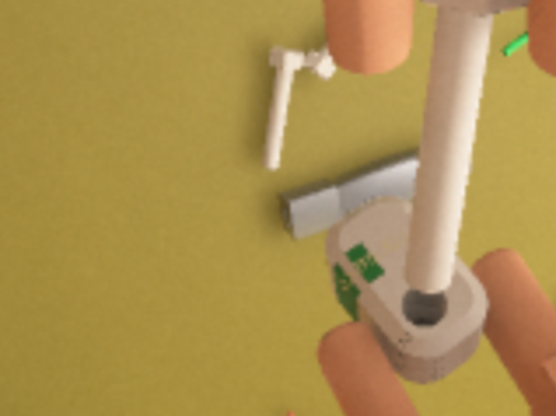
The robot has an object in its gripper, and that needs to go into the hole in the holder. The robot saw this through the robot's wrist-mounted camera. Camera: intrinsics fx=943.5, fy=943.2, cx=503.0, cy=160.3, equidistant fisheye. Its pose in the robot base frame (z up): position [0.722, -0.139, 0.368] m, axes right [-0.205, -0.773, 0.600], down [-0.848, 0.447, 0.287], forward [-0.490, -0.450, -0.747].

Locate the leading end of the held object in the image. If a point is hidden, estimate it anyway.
(426, 280)

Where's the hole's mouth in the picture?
(424, 305)

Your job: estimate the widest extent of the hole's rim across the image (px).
47

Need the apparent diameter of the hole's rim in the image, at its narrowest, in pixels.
43

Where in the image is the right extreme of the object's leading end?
(447, 282)

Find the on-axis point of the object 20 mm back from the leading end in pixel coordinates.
(442, 165)

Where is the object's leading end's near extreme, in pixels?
(426, 293)

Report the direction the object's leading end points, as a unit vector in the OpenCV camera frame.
[-0.15, 0.85, 0.51]

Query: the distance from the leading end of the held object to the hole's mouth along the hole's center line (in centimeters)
1.28

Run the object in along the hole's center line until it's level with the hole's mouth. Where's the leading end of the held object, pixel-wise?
(424, 310)

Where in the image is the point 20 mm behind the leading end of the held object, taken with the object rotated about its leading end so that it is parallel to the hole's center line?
(431, 220)

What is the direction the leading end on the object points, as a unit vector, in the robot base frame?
[-0.94, 0.27, -0.23]

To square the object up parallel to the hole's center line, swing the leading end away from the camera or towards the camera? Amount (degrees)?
29 degrees away

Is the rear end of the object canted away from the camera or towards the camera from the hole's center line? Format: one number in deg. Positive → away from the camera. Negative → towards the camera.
29

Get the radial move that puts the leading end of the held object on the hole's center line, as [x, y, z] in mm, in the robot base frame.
[0.5, -0.6, -0.6]

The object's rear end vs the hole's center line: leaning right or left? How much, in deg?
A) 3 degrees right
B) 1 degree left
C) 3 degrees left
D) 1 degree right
A

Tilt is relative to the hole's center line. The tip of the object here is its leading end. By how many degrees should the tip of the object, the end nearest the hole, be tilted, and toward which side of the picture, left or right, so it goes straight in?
3° to the right

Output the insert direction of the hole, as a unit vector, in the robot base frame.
[-0.82, -0.09, -0.56]
